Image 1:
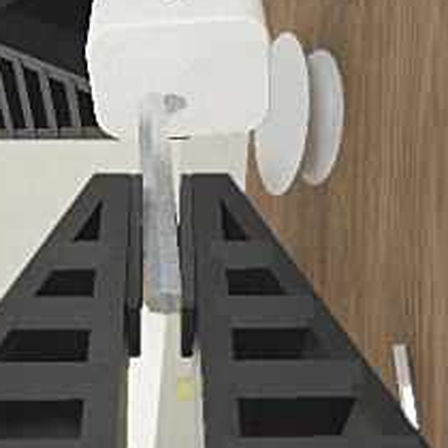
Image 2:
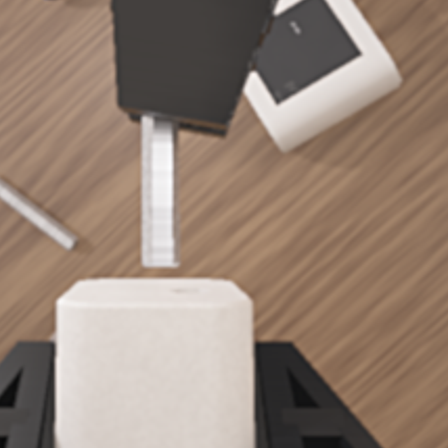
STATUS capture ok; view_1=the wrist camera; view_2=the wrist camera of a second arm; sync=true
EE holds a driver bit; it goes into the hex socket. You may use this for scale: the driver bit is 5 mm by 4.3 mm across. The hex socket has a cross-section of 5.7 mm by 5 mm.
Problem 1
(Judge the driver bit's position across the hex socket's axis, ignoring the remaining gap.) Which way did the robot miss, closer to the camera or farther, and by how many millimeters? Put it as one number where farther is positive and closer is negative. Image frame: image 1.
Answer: -4 mm
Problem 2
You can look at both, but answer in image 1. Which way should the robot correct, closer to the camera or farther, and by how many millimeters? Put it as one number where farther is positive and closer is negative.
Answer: +4 mm
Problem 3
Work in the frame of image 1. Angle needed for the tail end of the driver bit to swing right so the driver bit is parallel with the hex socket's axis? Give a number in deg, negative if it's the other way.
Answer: -3
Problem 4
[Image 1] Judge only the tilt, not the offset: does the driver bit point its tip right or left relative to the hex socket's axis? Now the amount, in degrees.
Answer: Left, 3 degrees
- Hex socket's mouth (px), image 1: (171,105)
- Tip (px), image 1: (151,102)
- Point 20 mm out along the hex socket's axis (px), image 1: (173,198)
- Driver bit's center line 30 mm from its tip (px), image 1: (162,259)
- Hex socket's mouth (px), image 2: (190,291)
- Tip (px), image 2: (160,266)
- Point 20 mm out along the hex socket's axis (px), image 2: (189,142)
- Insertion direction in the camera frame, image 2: [0.00, 0.99, -0.12]
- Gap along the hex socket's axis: 3 mm
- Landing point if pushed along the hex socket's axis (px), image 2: (160,293)
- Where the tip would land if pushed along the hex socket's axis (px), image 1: (152,88)
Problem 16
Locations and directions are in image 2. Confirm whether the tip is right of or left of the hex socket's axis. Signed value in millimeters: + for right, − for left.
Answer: -4
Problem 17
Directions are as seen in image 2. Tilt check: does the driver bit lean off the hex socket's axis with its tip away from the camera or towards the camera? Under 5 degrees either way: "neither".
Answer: neither
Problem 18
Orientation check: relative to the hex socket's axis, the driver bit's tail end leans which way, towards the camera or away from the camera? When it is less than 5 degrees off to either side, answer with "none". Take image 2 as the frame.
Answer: none
